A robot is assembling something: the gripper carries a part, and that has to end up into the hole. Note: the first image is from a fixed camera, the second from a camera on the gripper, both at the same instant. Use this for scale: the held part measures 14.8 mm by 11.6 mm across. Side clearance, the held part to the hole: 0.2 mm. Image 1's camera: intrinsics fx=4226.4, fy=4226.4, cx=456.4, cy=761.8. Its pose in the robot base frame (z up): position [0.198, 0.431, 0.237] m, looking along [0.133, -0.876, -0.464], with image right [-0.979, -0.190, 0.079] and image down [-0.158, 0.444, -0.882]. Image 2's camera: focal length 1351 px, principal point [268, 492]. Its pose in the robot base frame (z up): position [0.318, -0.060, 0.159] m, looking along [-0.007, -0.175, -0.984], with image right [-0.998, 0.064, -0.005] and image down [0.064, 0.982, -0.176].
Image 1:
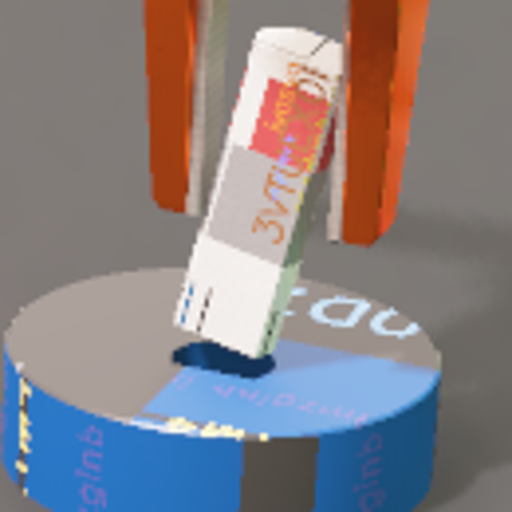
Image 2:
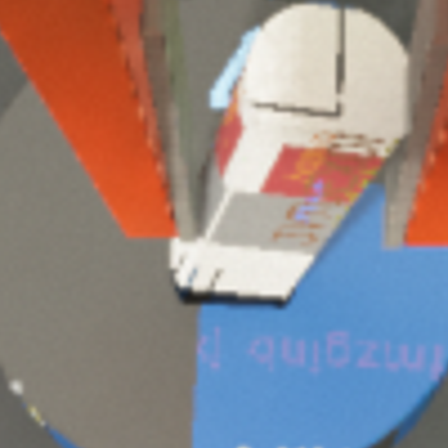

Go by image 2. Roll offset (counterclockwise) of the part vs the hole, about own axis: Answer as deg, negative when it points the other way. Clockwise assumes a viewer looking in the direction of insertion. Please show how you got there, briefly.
Across its leading end, its midline runs from [172, 250] to [296, 263]
Matched to the hole, that would run from [172, 249] to [296, 264]
So it's rolled about 1° counterclockwise
Answer: 1
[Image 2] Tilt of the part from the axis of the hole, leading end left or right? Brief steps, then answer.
Leading end at [234, 256]
30 mm back along its center line: [294, 151]
If it were straight, that would be at [225, 145]
The difference has a component of 68.3 px right
At about 10.63 px/mm, that's 68.3 / 10.63 = 6.4 mm
Its tail end leans asin(6.4 / 30) = 12° that way, so its leading end points left
Answer: left
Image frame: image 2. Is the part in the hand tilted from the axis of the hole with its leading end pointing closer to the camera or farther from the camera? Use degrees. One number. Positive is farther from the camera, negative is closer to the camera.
1
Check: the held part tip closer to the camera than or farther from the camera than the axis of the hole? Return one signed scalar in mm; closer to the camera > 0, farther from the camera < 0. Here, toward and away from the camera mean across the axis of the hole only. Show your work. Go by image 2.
Image 2: leading end at [234, 256], hole at [235, 270]
Image 1: leading end at [225, 331], hole at [223, 361]
Let g be the gap along the axis, d the offset away from image 2's camera, and s the offset to the right in image 2
s ≈ 0.1 mm
In image 2 it looks 1.6 mm out along the axis: 0.33 g + 0.94 d = 1.6
In image 1 it looks 4.2 mm out along the axis: 0.92 g + 0.38 d - 0.08 s = 4.2
Solving: g = 4.5 mm, d = 0.1 mm
Answer: -0.1
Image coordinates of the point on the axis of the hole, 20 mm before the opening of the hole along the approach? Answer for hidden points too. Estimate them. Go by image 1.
[230, 228]
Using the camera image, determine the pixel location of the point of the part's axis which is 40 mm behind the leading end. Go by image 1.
[300, 77]
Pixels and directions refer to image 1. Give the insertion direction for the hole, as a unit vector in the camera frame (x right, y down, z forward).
[-0.08, 0.88, 0.46]
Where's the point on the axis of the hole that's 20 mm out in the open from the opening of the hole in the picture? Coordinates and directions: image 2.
[229, 206]
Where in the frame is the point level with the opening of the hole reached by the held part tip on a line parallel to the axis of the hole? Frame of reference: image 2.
[236, 270]
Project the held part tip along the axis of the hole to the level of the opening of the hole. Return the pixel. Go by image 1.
[223, 360]
